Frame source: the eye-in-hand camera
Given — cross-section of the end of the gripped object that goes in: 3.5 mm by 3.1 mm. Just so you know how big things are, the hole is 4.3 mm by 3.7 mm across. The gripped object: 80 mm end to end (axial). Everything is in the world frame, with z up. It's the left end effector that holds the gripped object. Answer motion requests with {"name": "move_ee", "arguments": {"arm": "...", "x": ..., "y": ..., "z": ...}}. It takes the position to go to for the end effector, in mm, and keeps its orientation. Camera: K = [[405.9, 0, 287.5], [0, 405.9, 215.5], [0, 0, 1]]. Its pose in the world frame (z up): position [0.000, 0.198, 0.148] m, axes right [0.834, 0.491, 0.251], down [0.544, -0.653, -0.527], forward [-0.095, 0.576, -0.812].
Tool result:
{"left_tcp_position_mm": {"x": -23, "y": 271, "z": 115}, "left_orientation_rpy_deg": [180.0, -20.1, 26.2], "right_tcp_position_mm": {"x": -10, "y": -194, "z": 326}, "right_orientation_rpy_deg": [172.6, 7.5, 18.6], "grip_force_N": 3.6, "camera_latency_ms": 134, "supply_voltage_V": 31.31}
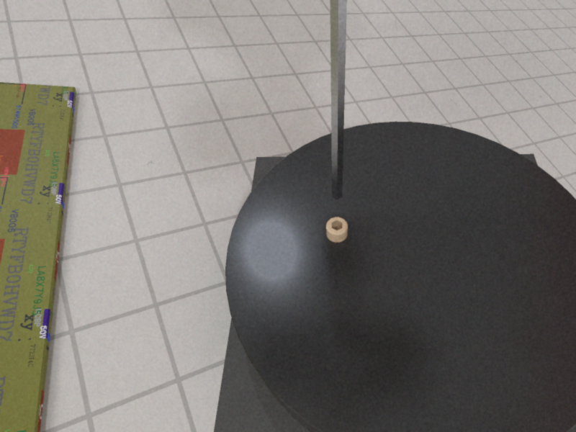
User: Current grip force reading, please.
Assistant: 3.6 N
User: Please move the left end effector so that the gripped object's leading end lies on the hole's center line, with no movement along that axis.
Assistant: {"name": "move_ee", "arguments": {"arm": "left", "x": -23, "y": 271, "z": 115}}
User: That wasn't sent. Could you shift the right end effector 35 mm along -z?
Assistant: {"name": "move_ee", "arguments": {"arm": "right", "x": -10, "y": -194, "z": 291}}
